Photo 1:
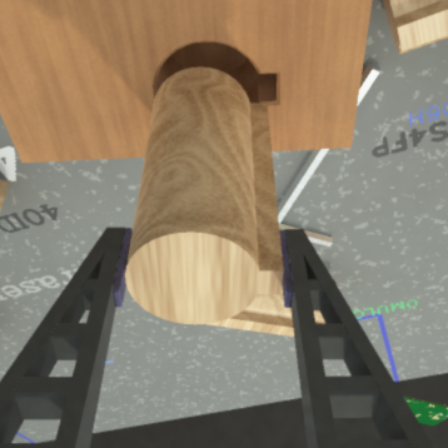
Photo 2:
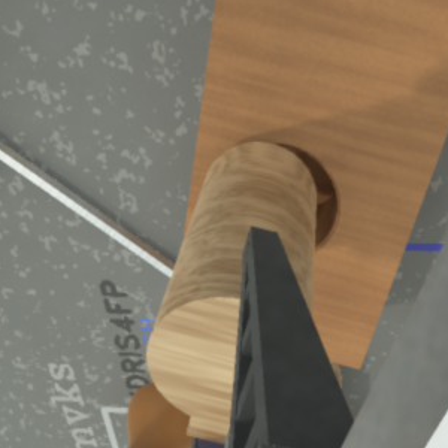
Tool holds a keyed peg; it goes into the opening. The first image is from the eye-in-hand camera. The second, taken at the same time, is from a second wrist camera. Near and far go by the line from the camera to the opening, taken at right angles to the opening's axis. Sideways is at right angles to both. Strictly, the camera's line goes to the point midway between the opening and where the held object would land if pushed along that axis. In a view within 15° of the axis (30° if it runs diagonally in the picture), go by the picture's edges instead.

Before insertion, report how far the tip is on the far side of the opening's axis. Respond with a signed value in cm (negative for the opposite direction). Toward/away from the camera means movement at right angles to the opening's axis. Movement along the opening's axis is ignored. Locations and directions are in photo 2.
-0.1
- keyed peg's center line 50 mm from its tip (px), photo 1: (195, 239)
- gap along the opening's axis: 0.3 cm
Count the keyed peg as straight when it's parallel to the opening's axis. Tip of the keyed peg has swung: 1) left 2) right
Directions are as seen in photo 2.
1
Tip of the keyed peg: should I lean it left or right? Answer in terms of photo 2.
Right.
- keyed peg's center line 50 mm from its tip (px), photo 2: (236, 322)
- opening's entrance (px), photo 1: (208, 92)
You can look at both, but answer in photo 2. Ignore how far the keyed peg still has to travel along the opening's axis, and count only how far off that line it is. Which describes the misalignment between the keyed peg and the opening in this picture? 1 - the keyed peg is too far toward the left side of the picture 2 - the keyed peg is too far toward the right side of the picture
1
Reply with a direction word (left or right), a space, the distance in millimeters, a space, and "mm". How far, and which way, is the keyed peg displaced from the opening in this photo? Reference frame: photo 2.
left 5 mm
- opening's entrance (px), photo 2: (278, 205)
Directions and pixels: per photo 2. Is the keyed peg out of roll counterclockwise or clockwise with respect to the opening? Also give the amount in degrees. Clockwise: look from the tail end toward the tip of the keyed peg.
clockwise, 4°
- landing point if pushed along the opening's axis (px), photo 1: (202, 106)
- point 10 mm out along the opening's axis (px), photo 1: (208, 115)
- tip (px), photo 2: (259, 198)
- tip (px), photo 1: (202, 113)
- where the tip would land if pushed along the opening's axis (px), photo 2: (262, 192)
